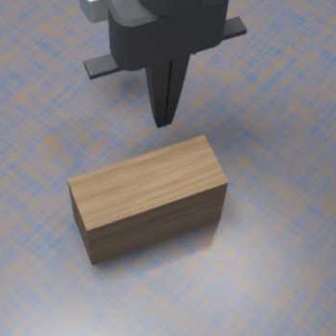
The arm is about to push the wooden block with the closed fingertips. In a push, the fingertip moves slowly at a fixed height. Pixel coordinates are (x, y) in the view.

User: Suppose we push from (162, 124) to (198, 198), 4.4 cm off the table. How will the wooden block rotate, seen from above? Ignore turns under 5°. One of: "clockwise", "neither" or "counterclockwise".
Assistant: clockwise
